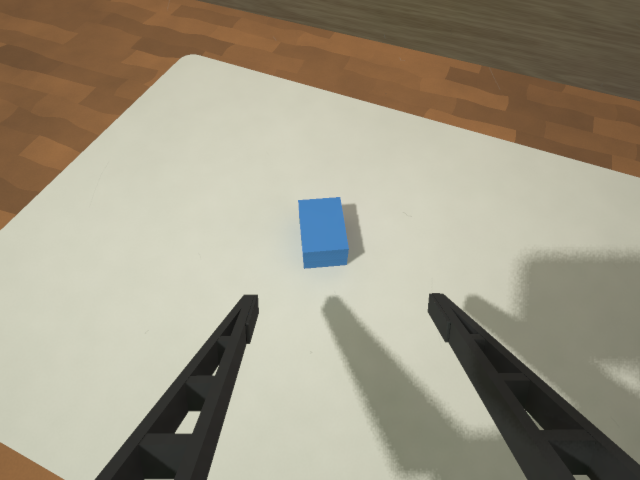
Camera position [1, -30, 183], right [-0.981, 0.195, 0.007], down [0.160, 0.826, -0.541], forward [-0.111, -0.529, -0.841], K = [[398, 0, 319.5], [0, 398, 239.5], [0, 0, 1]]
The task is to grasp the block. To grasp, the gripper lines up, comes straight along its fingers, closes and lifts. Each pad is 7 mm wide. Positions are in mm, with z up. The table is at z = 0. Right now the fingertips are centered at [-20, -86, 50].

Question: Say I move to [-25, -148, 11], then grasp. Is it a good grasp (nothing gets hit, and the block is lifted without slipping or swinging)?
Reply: Yes

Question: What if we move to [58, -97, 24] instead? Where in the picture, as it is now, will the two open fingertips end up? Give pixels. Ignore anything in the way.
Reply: [72, 340] and [222, 339]

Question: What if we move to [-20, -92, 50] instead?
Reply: [256, 288] and [422, 287]

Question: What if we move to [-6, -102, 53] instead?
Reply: [215, 267] and [379, 266]

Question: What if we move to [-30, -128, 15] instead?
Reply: [278, 250] and [402, 250]

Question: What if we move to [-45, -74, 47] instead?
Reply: [332, 326] and [502, 325]

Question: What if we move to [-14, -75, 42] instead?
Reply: [248, 344] and [418, 343]

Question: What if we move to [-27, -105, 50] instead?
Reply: [271, 255] and [428, 254]
